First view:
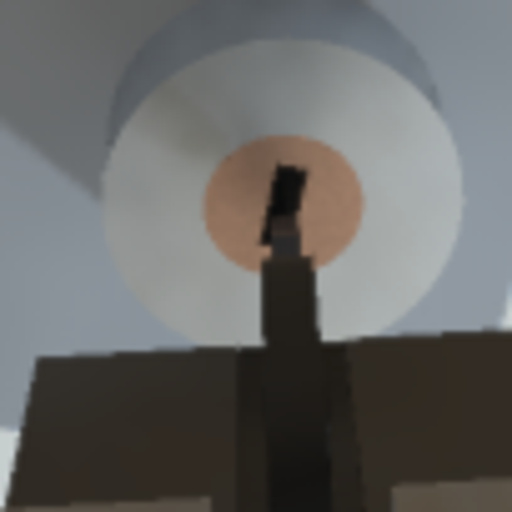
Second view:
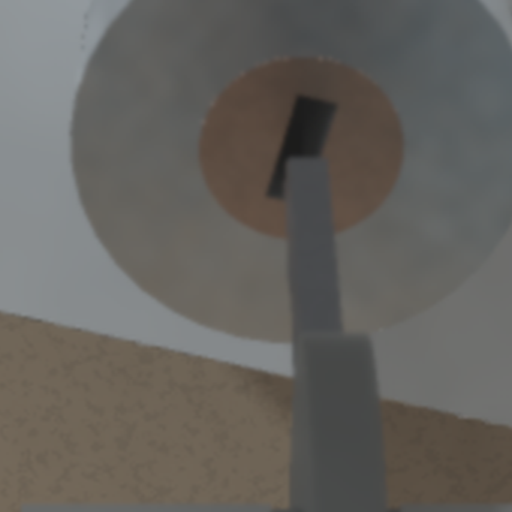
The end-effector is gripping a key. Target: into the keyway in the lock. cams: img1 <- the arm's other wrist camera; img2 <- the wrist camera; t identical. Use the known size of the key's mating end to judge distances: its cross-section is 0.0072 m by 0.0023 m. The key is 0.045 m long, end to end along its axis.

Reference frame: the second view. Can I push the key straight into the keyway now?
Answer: No. Tilt the key's back end 5.8° closer to the camera, pivoting on its tip. Turn it 14.1° clockwise, as seen from its back end. Then slide it straight in.
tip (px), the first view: (284, 229)
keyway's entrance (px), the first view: (283, 207)
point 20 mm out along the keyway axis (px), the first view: (298, 335)
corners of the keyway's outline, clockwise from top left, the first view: (276, 163), (309, 168), (290, 249), (258, 245)
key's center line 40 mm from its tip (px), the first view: (301, 490)
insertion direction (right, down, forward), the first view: [-0.11, -0.54, 0.84]
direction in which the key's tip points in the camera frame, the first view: [-0.08, -0.45, 0.89]
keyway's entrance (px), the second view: (301, 150)
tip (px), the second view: (303, 179)
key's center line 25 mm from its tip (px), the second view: (323, 444)
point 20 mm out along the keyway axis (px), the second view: (307, 319)
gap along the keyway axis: 3.8 mm
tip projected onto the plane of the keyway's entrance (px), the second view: (302, 150)
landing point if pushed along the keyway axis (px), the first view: (282, 207)
